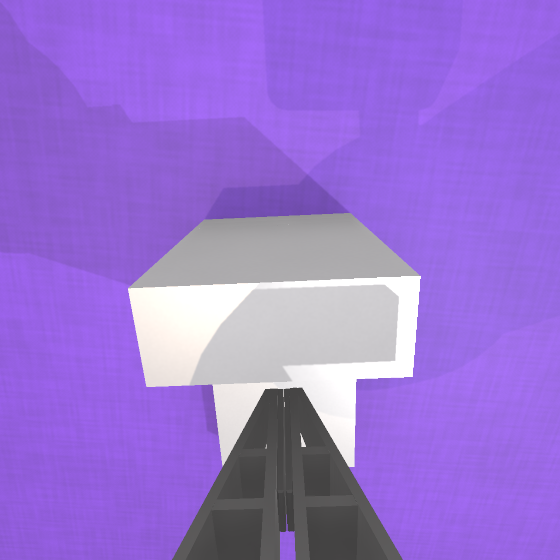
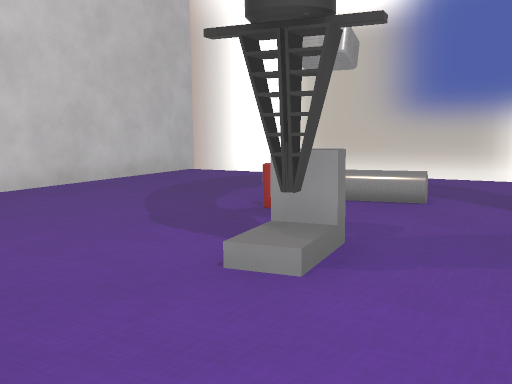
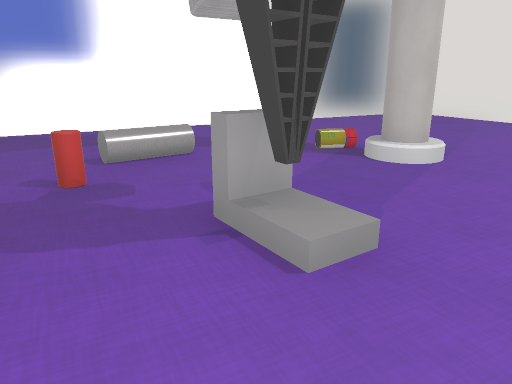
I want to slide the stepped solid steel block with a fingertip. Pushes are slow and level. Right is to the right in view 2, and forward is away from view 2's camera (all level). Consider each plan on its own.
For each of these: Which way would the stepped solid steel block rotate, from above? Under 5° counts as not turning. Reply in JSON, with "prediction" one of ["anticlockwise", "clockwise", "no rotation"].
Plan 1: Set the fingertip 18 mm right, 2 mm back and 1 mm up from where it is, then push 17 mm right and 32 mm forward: {"prediction": "anticlockwise"}
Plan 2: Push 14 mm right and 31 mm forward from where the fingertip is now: {"prediction": "no rotation"}
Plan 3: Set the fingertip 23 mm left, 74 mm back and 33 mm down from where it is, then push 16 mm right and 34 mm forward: {"prediction": "no rotation"}
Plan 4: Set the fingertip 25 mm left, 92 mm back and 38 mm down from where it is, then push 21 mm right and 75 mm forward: {"prediction": "no rotation"}
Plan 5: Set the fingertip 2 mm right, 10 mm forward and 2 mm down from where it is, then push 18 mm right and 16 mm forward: {"prediction": "no rotation"}
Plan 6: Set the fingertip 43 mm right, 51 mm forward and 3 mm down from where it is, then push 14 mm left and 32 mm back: {"prediction": "clockwise"}
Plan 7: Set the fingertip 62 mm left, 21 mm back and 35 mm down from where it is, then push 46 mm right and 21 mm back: {"prediction": "anticlockwise"}
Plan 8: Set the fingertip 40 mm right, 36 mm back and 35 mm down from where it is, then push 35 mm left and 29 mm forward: {"prediction": "clockwise"}
